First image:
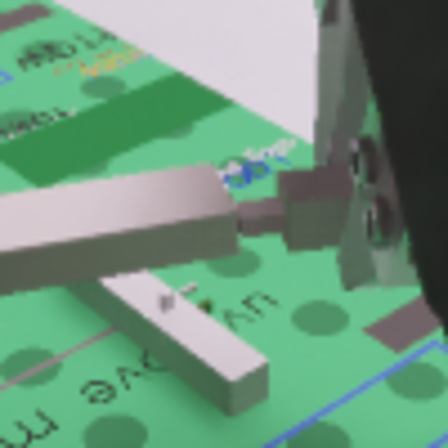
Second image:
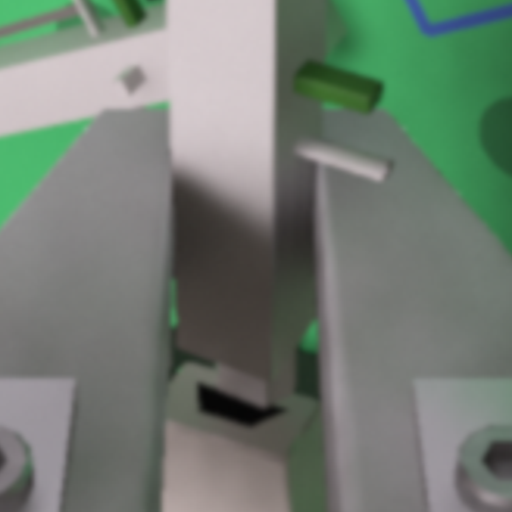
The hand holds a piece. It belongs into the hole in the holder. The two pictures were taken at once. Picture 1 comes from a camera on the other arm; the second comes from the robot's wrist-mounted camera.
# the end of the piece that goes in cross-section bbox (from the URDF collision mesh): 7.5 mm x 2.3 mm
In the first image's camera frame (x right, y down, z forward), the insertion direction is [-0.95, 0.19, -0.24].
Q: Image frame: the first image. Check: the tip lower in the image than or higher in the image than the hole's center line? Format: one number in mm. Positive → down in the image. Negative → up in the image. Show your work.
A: Tip at [237, 216], hole at [227, 207]
Gap along the axis ≈ 1.3 mm
Pushed straight in, it lands at [228, 218]
Its miss has a component of 10.5 px down in the image
Scale that way ≈ 7.19 px/mm
Offset = 10.5 / 7.19 = 1.5 mm
So: +1.5
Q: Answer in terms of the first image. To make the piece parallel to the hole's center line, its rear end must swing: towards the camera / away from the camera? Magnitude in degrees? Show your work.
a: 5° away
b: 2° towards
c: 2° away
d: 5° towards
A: Tip at [237, 216]
10 mm back along its center line: [306, 209]
If it were straight, that would be at [304, 205]
The difference has a component of 1.7 px towards the camera
At about 2.07 px/mm, that's 1.7 / 2.07 = 0.8 mm
Its rear end leans asin(0.8 / 10) = 5° that way, so its tip points away from the camera
So: a
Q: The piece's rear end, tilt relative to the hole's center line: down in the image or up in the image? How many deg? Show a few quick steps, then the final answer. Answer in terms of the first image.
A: Tip at [237, 216]
10 mm back along its center line: [306, 209]
If it were straight, that would be at [304, 205]
The difference has a component of 4.2 px down in the image
At about 7.09 px/mm, that's 4.2 / 7.09 = 0.6 mm
Its rear end leans asin(0.6 / 10) = 3° that way, so its tip points up in the image
So: down, 3°
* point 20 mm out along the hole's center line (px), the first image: [360, 185]
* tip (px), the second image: [247, 389]
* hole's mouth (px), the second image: [233, 407]
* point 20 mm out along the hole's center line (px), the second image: [209, 214]
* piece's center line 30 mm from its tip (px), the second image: [248, 96]
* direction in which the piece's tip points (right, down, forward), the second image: [0.00, 0.87, 0.50]
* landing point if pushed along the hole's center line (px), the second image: [249, 400]
